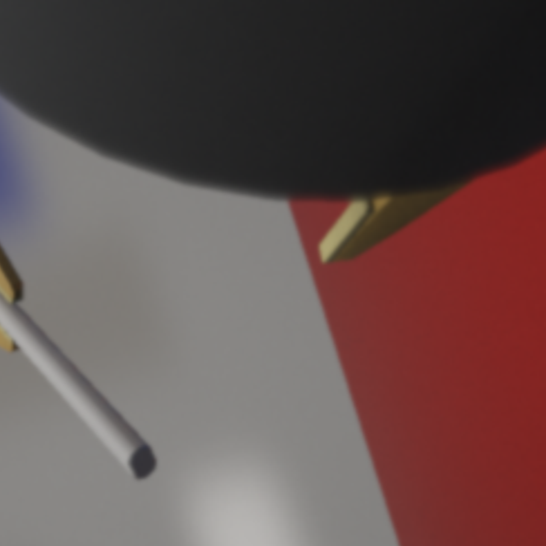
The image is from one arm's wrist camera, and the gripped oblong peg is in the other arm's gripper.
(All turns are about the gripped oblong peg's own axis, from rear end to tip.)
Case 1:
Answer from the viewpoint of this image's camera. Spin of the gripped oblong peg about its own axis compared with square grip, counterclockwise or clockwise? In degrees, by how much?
counterclockwise, 23.6°

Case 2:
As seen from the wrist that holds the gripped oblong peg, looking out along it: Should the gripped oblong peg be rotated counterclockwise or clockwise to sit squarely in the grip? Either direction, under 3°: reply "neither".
counterclockwise

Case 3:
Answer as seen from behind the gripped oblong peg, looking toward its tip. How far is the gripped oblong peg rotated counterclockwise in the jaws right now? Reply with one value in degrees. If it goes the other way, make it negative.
-23.6
